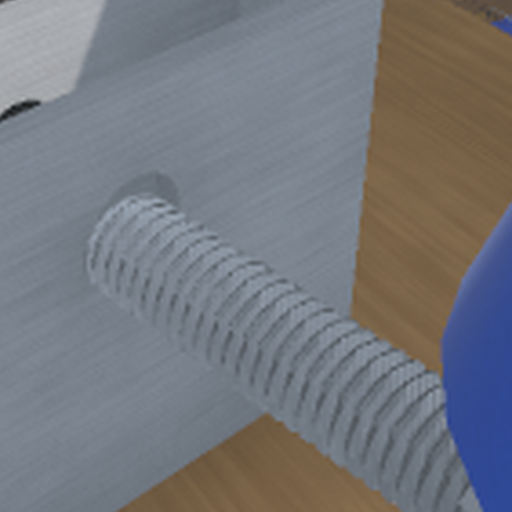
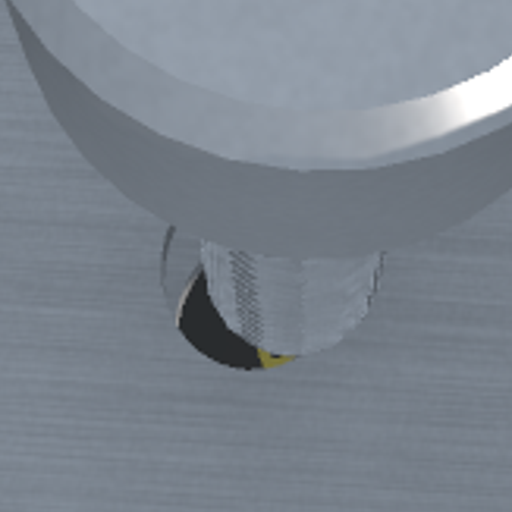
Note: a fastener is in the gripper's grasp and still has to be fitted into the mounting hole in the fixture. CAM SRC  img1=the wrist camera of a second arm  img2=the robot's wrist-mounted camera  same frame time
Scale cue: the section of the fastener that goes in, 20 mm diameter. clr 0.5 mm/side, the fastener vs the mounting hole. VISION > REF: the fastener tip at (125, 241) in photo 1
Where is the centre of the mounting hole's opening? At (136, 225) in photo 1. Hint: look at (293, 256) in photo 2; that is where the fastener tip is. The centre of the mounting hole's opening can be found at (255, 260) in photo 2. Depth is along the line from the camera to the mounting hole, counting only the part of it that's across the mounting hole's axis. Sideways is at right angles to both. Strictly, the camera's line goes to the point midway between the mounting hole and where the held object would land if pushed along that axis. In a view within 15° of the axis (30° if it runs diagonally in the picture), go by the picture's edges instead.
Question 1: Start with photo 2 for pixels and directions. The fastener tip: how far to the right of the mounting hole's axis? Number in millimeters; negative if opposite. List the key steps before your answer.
Tip at (293, 256), mounting hole at (255, 260)
Gap along the axis ≈ 1.9 mm
Pushed straight in, it lands at (293, 260)
Its miss has a component of 38.1 px to the right
Scale that way ≈ 8.96 px/mm
Offset = 38.1 / 8.96 = 4.3 mm
Answer: 4.3
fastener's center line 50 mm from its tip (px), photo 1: (336, 384)
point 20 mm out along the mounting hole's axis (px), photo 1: (212, 276)
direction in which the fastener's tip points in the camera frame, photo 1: [-0.64, -0.45, 0.62]
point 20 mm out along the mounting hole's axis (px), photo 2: (254, 214)
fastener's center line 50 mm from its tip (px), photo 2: (303, 118)
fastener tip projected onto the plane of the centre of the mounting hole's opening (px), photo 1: (118, 236)
